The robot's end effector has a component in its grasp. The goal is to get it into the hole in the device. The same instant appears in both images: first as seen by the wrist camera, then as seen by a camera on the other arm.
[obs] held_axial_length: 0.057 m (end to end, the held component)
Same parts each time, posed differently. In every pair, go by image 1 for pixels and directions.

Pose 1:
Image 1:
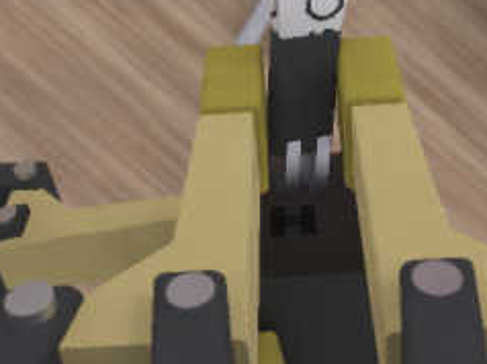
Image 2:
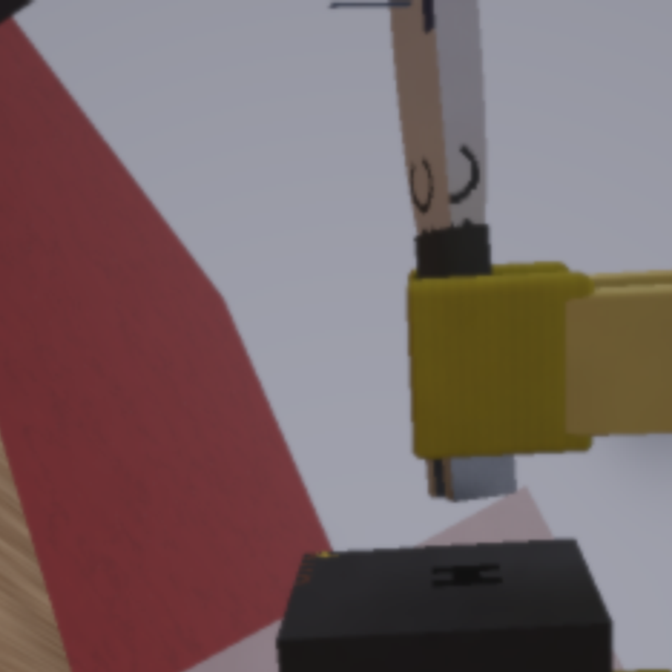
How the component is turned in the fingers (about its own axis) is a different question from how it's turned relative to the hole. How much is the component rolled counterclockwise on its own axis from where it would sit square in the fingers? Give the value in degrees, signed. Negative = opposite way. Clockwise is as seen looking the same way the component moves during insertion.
22
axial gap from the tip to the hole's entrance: 8 mm

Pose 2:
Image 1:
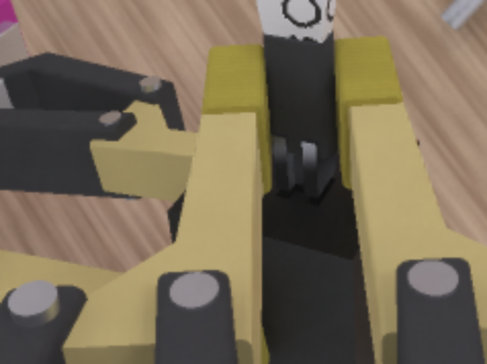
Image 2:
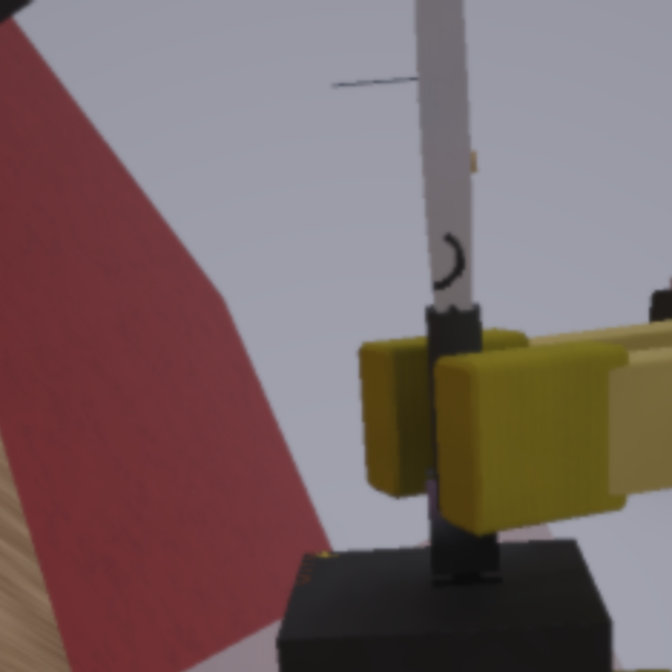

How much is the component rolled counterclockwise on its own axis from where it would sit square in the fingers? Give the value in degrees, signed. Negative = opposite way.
-25
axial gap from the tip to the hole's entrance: 1 mm

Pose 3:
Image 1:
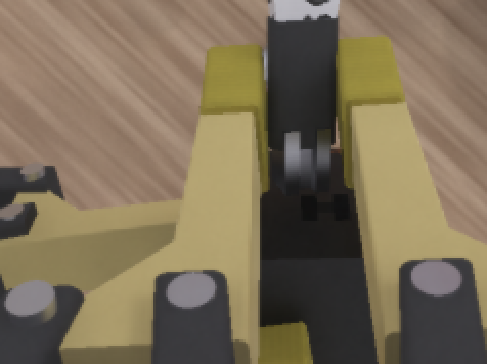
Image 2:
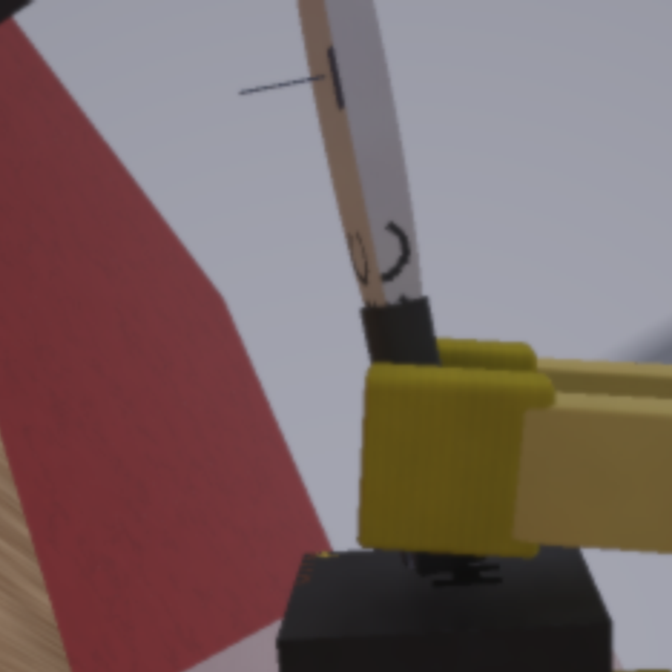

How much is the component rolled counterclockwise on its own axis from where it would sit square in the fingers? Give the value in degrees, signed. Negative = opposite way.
17
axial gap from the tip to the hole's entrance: 2 mm

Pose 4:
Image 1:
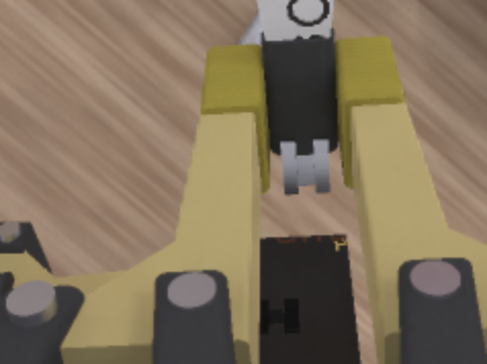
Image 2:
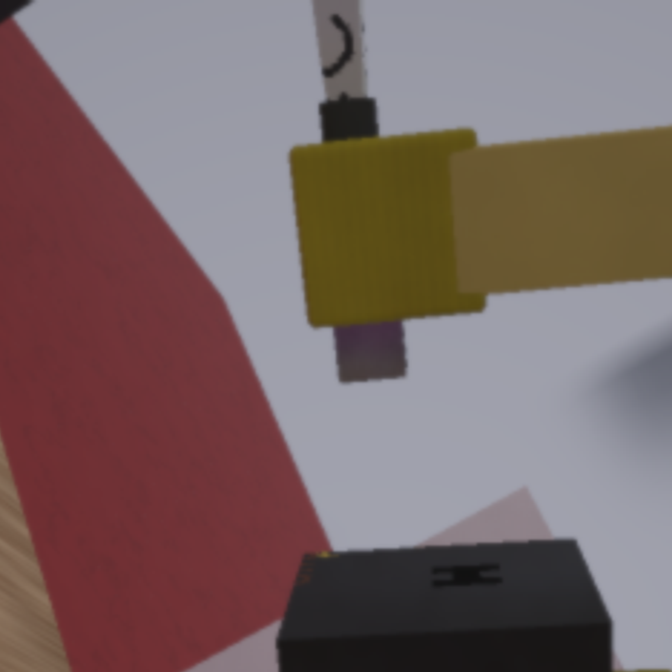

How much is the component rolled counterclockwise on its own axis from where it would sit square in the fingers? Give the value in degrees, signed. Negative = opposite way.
0
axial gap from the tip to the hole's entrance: 19 mm
